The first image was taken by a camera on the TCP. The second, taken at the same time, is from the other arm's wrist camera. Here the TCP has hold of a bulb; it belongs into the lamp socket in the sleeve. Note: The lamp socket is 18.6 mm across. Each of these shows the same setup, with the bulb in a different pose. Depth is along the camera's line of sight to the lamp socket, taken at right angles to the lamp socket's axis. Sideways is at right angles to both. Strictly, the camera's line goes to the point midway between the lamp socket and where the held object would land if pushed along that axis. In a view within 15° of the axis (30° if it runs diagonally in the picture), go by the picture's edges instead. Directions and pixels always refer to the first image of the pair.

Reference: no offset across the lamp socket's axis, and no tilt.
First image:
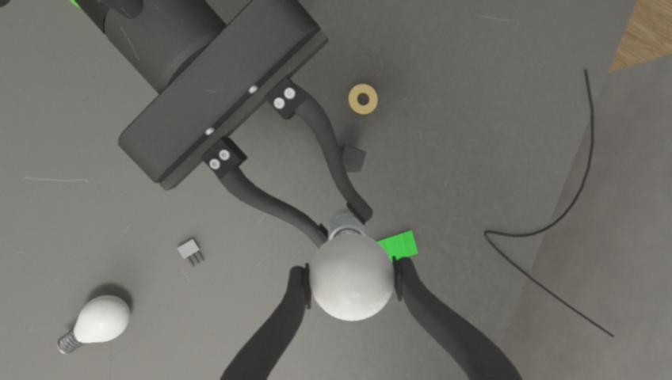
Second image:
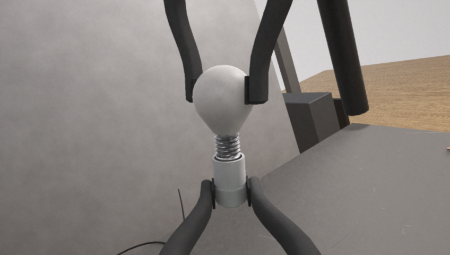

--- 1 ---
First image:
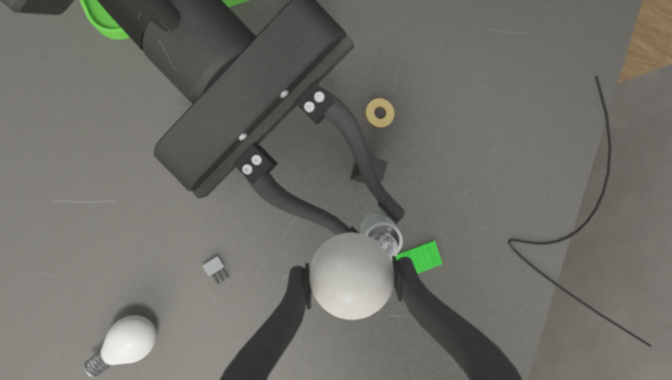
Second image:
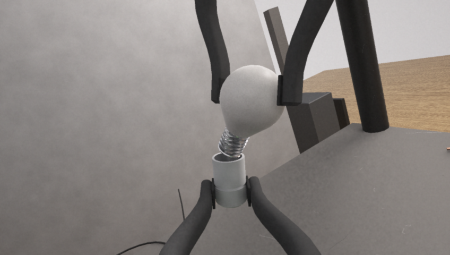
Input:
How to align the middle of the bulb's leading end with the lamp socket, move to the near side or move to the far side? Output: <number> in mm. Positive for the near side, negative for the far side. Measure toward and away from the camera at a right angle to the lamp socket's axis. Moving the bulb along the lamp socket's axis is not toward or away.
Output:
1.6

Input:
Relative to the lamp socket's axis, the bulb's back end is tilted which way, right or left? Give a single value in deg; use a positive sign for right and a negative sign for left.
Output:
-28

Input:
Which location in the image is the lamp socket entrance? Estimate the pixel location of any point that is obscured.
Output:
(382, 241)

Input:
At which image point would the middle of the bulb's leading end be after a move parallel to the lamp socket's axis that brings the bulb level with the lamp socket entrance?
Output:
(383, 244)

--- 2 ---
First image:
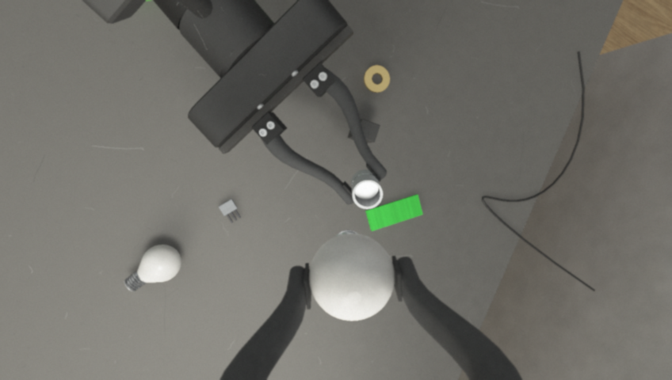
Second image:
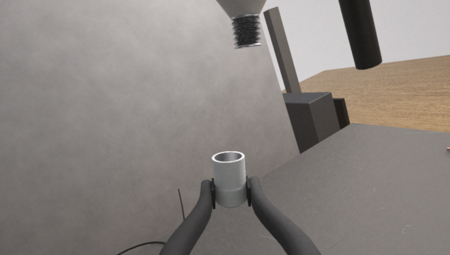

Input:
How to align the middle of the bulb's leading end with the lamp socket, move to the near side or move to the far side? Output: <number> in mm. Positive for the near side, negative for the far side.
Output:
4.1

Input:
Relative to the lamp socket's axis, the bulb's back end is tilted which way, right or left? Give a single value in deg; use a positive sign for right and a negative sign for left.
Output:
2

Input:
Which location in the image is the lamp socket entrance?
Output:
(367, 194)

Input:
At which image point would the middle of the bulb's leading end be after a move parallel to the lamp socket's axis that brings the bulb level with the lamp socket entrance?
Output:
(345, 203)

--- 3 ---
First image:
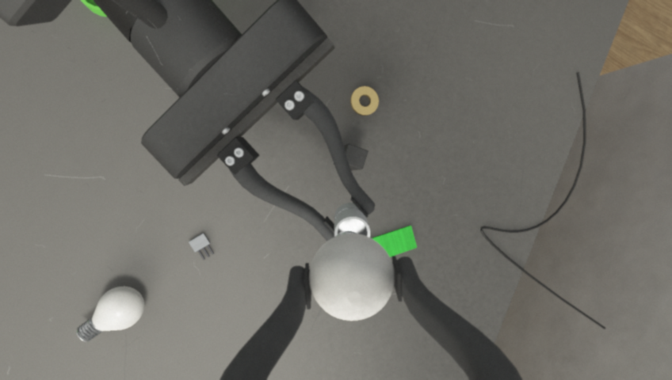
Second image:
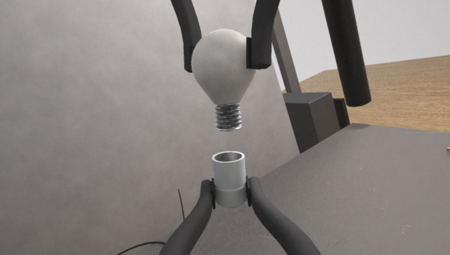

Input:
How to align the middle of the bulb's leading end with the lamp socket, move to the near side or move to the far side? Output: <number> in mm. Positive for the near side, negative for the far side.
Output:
-2.0

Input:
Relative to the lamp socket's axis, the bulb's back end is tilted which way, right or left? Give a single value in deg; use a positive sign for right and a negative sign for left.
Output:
0

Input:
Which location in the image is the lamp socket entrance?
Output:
(352, 233)

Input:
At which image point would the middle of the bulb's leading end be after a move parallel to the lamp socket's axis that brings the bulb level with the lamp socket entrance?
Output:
(346, 231)
